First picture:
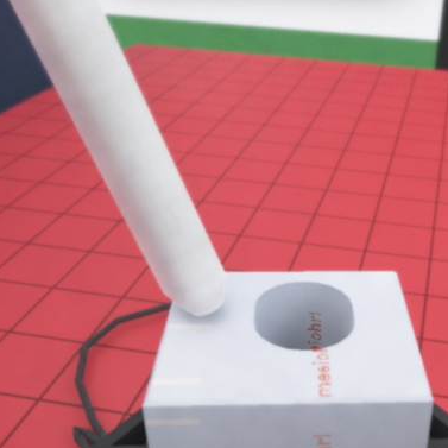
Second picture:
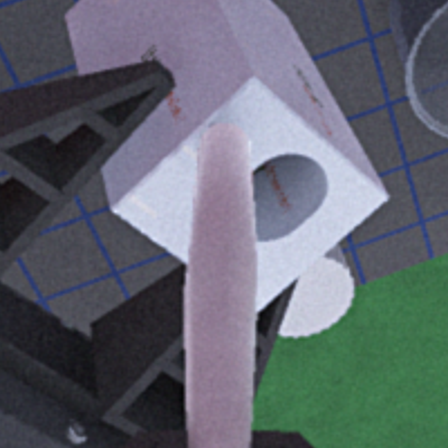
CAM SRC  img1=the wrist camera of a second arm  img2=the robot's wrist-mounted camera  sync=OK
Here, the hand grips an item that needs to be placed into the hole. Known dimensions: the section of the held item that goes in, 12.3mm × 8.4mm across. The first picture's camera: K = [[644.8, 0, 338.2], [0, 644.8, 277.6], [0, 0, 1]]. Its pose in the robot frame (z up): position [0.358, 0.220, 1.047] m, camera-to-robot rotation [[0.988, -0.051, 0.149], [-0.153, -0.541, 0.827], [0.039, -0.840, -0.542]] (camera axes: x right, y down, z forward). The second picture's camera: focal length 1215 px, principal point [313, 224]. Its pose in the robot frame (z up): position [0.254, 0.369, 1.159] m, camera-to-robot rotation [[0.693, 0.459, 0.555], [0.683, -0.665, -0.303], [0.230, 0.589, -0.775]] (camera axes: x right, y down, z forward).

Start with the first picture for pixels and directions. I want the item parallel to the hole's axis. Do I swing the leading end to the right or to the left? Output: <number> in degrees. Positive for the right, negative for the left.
-20

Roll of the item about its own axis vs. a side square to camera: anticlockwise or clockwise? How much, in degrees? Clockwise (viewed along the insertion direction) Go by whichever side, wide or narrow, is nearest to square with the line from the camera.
17° anticlockwise

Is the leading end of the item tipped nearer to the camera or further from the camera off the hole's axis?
Nearer

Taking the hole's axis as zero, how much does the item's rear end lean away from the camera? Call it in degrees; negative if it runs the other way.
4

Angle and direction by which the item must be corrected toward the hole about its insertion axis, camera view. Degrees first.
36° clockwise

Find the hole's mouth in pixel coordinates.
[304, 313]

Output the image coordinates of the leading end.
[204, 304]

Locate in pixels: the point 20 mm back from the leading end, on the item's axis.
[147, 190]

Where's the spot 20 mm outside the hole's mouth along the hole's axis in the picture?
[305, 196]

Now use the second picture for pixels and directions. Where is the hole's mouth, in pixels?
[277, 198]

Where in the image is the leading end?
[222, 152]

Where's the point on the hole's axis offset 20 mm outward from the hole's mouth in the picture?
[306, 264]

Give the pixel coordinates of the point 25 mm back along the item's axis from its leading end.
[222, 195]

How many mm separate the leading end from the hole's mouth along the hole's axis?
1 mm

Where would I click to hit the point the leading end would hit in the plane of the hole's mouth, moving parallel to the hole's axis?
[221, 148]

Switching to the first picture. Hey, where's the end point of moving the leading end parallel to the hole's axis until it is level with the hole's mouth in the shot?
[205, 311]

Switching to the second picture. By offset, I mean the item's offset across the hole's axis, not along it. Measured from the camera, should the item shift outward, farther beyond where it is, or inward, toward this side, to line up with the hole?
Outward

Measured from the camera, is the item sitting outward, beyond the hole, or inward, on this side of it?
Inward
